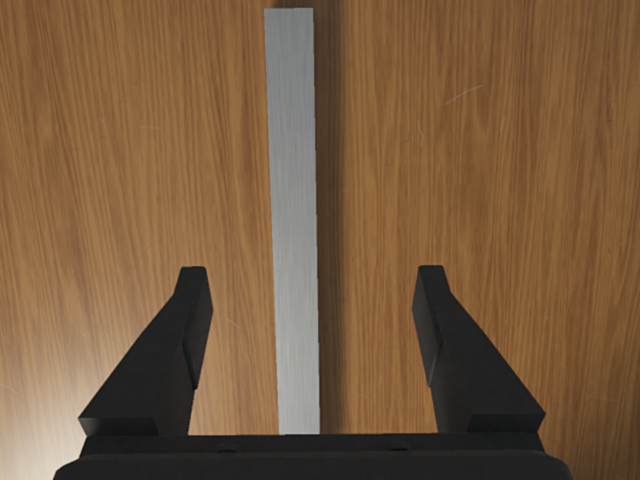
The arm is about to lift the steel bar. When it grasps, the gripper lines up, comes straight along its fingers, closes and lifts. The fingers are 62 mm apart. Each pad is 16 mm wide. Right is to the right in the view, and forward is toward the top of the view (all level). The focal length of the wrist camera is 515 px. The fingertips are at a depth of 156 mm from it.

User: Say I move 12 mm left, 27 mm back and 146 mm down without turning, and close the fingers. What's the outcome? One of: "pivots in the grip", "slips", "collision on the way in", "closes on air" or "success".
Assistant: success

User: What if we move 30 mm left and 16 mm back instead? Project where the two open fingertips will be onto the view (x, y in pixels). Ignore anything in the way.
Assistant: [114, 337] and [314, 336]

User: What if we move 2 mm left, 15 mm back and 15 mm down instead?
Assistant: [213, 318] and [397, 317]

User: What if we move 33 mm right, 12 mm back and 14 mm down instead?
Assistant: [319, 308] and [502, 307]

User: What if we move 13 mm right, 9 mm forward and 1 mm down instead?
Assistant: [251, 260] and [456, 259]
